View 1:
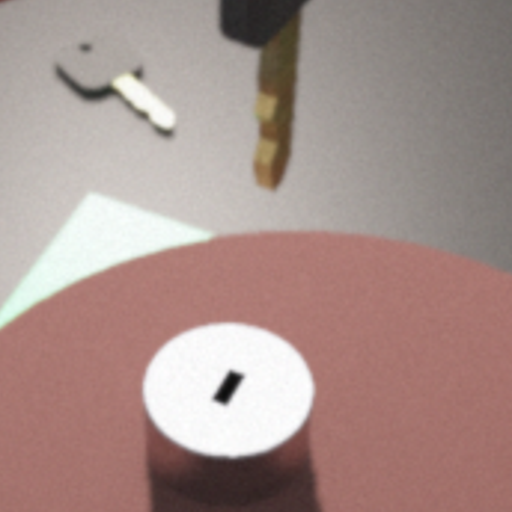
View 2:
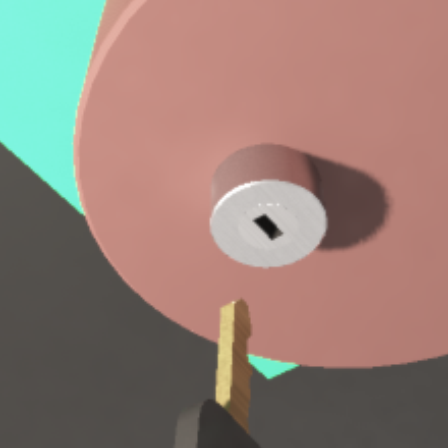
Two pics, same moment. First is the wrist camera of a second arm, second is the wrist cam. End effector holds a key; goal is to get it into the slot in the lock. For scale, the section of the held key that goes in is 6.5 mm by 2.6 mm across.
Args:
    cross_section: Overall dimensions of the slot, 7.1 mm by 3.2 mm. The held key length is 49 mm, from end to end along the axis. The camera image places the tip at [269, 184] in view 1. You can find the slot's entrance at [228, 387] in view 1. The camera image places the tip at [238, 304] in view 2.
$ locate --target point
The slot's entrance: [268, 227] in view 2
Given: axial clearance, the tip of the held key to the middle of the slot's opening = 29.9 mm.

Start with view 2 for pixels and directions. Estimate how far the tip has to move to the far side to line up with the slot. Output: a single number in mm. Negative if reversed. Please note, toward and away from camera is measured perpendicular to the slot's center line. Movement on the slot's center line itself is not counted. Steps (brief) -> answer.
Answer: View 2: tip at [238, 304], slot at [268, 227]
View 1: tip at [269, 184], slot at [228, 387]
Let g be the gap along the axis, d the offset away from view 2's camera, and s the offset to the right in view 2
s ≈ -6.2 mm
In view 2 it looks 12.9 mm out along the axis: 0.67 g + 0.74 d + 0.02 s = 12.9
In view 1 it looks 26.7 mm out along the axis: 0.63 g - 0.42 d - 0.66 s = 26.7
Solving: g = 29.7 mm, d = -9.3 mm
Answer: +9.3
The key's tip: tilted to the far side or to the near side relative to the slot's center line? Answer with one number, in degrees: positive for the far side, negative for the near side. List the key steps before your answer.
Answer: Tip at [238, 304]
20 mm back along its center line: [234, 398]
If it were straight, that would be at [240, 401]
The difference has a component of 2.8 px to the near side
At about 4.03 px/mm, that's 2.8 / 4.03 = 0.7 mm
Its back end leans asin(0.7 / 20) = 2° that way, so its tip points to the far side
Answer: +2
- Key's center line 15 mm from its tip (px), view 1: [275, 90]
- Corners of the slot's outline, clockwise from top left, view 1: [228, 366], [248, 374], [227, 409], [207, 401]
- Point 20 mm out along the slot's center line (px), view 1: [231, 292]
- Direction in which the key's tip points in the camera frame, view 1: [-0.01, 0.64, 0.77]
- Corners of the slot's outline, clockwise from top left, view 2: [252, 220], [264, 213], [284, 233], [271, 240]
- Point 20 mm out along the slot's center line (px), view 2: [272, 298]
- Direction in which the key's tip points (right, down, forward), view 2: [0.05, -0.60, 0.80]
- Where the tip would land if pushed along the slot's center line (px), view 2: [236, 193]
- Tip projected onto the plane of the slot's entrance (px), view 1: [261, 334]
